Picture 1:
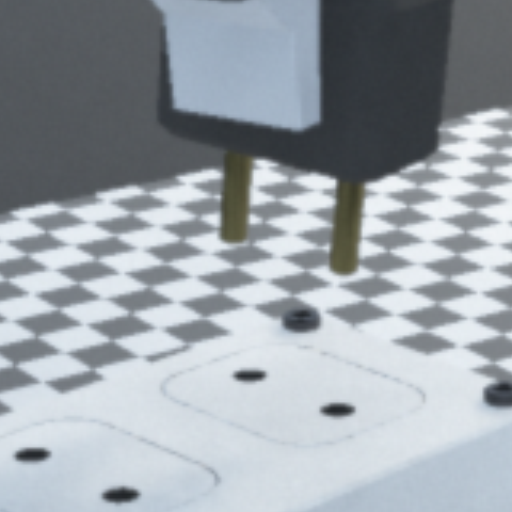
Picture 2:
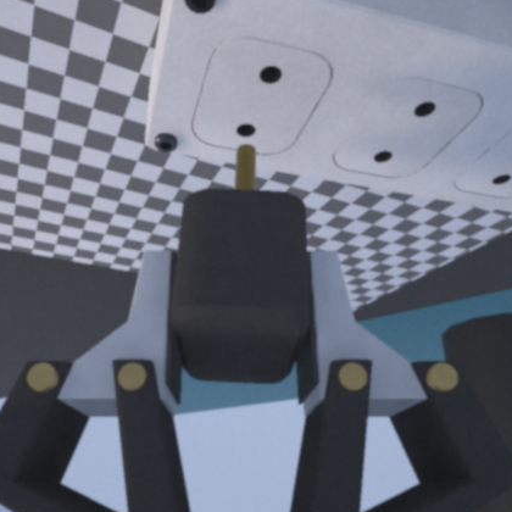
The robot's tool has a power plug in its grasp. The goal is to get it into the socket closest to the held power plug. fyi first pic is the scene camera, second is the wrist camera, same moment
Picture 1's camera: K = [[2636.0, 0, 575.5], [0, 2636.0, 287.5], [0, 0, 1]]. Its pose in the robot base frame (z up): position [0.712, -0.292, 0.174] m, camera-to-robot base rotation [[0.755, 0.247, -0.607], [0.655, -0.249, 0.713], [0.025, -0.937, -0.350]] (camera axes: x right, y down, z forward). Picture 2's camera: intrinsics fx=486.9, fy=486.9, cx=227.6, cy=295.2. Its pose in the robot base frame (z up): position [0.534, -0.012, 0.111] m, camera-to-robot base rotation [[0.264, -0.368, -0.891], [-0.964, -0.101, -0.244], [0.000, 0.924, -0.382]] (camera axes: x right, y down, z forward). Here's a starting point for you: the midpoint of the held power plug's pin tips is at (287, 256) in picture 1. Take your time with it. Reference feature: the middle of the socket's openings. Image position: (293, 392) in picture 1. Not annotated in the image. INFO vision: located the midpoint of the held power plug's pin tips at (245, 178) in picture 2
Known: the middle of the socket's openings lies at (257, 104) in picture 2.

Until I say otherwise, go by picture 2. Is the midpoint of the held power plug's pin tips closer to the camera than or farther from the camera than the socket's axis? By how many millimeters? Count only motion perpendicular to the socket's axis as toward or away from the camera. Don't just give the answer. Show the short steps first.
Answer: Picture 2: tip at (245, 178), socket at (257, 104)
Picture 1: tip at (287, 256), socket at (293, 392)
Let g be the gap along the axis, d the offset away from picture 2's camera, and s the offset to the right in picture 2
s ≈ -3.4 mm
In picture 2 it looks 16.1 mm out along the axis: 0.72 g + 0.69 d + 0.01 s = 16.1
In picture 1 it looks -0.6 mm across the axis (right is positive): -0.88 d - 0.47 s = -0.6
Solving: g = 20.0 mm, d = 2.5 mm
Answer: farther, 2.5 mm
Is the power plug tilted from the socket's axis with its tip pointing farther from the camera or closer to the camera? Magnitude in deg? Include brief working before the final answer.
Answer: Tip at (245, 178)
30 mm back along its center line: (240, 290)
If it were straight, that would be at (246, 295)
The difference has a component of 4.6 px closer to the camera
At about 1.83 px/mm, that's 4.6 / 1.83 = 2.5 mm
Its rear end leans asin(2.5 / 30) = 5° that way, so its tip points farther from the camera
Answer: farther, 5°
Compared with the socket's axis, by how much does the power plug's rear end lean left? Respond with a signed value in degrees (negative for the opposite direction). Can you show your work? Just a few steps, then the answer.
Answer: Tip at (245, 178)
30 mm back along its center line: (240, 290)
If it were straight, that would be at (246, 295)
The difference has a component of 6.1 px left
At about 4.75 px/mm, that's 6.1 / 4.75 = 1.3 mm
Its rear end leans asin(1.3 / 30) = 2° that way, so its tip points right
Answer: 2
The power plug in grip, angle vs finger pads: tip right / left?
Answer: right
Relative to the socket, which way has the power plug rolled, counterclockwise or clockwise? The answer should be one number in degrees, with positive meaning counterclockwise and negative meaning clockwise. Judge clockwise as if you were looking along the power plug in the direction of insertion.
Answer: 15
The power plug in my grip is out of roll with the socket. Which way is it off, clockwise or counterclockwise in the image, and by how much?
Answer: Counterclockwise, by 15°.
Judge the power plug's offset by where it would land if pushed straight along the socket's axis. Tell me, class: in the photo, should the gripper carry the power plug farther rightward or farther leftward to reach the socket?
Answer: It should carry it farther rightward.
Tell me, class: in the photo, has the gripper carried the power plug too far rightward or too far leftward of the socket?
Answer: It has carried it too far leftward.
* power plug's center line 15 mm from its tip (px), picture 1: (295, 160)
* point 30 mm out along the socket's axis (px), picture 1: (290, 201)
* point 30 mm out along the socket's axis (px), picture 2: (260, 208)
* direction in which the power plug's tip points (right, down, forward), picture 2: [0.05, -0.89, 0.45]
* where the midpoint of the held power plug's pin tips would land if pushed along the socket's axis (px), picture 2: (243, 112)
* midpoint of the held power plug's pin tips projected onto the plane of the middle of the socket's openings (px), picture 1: (289, 381)
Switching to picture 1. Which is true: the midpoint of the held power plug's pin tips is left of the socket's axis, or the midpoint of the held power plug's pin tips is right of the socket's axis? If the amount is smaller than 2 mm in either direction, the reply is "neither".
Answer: neither
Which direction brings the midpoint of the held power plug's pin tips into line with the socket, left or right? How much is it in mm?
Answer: right, 0.6 mm
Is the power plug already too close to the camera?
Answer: No
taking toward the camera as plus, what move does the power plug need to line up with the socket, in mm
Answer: +4.2 mm
